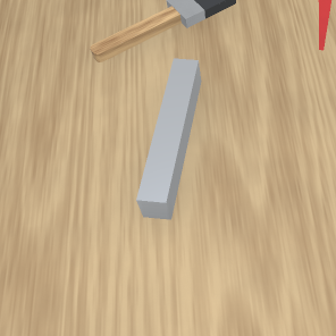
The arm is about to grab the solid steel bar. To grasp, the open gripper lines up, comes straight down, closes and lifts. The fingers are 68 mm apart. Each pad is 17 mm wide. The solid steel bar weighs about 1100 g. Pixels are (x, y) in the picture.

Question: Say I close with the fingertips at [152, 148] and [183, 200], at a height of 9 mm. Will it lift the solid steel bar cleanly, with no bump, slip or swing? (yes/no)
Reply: no
